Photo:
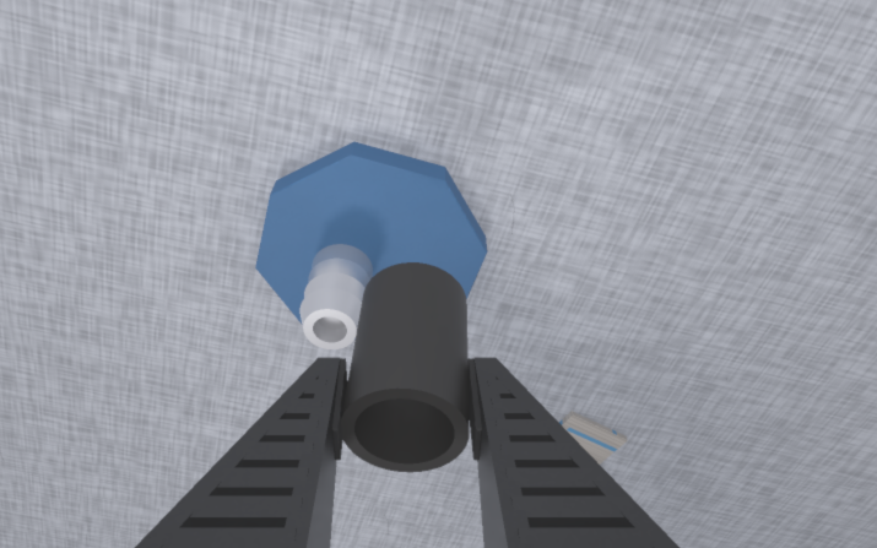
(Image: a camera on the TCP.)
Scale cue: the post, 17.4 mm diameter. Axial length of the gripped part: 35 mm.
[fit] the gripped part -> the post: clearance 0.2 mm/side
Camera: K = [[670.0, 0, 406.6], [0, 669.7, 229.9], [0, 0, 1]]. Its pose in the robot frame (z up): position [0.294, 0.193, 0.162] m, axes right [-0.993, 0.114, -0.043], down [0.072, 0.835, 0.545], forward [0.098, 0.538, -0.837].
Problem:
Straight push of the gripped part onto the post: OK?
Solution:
No. Shift the gripped part 18.8 mm to the left and 22.8 mm further from the camera. Then slide it straight on.
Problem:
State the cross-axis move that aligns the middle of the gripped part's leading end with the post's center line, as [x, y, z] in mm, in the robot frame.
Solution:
[23.9, 17.4, 0.0]
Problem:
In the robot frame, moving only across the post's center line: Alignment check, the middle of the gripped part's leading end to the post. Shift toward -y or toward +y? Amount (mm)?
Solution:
+y, 17.4 mm
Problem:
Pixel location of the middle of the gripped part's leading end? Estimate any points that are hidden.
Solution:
(414, 302)
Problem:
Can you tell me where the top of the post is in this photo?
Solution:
(329, 329)
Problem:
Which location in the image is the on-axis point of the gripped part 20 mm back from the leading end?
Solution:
(409, 370)
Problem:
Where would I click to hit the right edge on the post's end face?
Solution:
(356, 333)
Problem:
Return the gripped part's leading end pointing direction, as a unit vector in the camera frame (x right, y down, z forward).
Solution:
[0.06, -0.57, 0.82]
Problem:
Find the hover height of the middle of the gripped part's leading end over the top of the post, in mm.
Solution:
12.8 mm
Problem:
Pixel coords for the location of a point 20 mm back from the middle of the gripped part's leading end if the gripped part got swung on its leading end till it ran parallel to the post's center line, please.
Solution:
(411, 368)
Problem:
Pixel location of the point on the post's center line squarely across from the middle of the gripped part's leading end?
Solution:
(322, 366)
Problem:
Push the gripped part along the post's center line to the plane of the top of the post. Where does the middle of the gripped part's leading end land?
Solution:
(416, 268)
